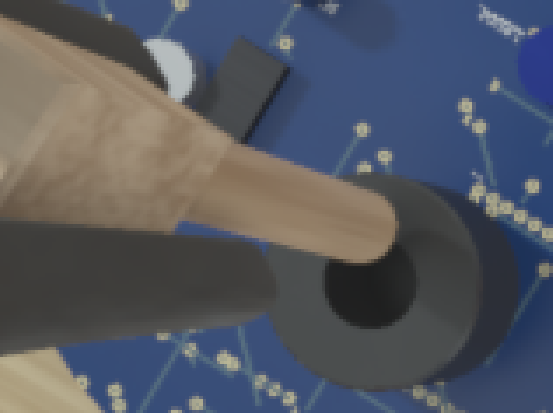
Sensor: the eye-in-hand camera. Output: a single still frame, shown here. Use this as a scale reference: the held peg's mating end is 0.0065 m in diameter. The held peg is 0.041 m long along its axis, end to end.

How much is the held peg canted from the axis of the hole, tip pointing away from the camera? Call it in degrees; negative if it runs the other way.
-4.6
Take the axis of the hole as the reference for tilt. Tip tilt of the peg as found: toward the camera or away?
As found, the tip is tilted 4.6° toward the camera.
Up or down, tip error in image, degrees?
Down 5.2°
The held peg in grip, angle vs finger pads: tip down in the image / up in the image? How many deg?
down, 7.1 deg
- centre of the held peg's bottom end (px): (361, 226)
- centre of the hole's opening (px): (370, 282)
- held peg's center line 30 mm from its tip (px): (115, 151)
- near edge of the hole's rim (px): (417, 286)
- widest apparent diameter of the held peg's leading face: 73 px
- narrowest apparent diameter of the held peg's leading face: 69 px
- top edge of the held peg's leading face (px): (365, 190)
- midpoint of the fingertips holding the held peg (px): (192, 177)
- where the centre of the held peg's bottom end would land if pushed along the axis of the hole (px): (376, 228)
